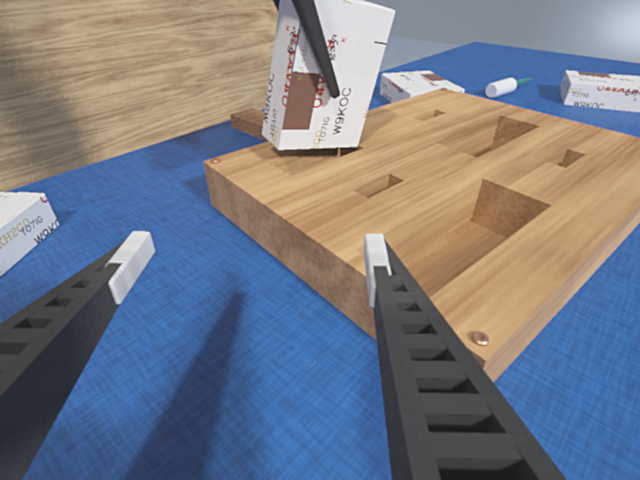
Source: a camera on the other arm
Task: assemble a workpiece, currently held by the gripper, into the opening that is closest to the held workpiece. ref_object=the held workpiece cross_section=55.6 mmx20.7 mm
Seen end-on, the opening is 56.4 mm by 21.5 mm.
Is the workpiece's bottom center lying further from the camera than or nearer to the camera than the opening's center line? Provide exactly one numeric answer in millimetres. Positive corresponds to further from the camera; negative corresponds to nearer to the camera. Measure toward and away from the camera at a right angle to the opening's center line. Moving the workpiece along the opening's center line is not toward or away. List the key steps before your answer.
Bottom at (311, 141), opening at (318, 155)
Gap along the axis ≈ 6.4 mm
Pushed straight in, it lands at (311, 151)
Its miss has a component of 3.9 px further from the camera
Scale that way ≈ 0.69 px/mm
Offset = 3.9 / 0.69 = 5.7 mm
So: +5.7
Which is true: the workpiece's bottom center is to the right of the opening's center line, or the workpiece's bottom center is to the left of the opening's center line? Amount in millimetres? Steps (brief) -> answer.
Bottom at (311, 141), opening at (318, 155)
Gap along the axis ≈ 6.4 mm
Pushed straight in, it lands at (311, 151)
Its miss has a component of 6.6 px to the left
Scale that way ≈ 1.66 px/mm
Offset = 6.6 / 1.66 = 4.0 mm
So: 4.0 mm left
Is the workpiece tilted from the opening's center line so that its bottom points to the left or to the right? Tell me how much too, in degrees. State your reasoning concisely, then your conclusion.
Bottom at (311, 141)
50 mm back along its center line: (330, 51)
If it were straight, that would be at (309, 50)
The difference has a component of 20.2 px to the right
At about 1.9 px/mm, that's 20.2 / 1.9 = 10.6 mm
Its back end leans asin(10.6 / 50) = 12° that way, so its bottom points to the left
So: 12 degrees left
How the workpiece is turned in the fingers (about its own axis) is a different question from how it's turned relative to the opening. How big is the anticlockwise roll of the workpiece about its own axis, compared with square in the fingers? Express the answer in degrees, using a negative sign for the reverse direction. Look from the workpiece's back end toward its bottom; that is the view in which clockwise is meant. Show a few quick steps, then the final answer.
Across its bottom, its midline runs from (270, 142) to (346, 140)
Square in the fingers, that would run from (267, 138) to (351, 144)
So it's rolled about 12° anticlockwise
So: +12
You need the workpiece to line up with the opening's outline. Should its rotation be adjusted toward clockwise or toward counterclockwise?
It should be adjusted toward counterclockwise.
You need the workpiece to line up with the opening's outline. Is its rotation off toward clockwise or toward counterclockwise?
It's off toward clockwise.
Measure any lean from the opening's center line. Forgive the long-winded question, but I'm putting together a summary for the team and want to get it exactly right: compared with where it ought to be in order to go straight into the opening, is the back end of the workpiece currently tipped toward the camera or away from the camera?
Away
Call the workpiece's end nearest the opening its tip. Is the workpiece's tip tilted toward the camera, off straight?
Yes.
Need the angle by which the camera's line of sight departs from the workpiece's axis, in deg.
70
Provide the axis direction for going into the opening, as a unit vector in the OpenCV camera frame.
[0.00, 0.80, 0.59]
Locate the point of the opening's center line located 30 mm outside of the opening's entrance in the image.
(317, 104)
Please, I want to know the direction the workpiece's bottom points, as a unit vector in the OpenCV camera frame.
[-0.21, 0.81, 0.55]
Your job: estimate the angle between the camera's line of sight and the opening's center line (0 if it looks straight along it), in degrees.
66
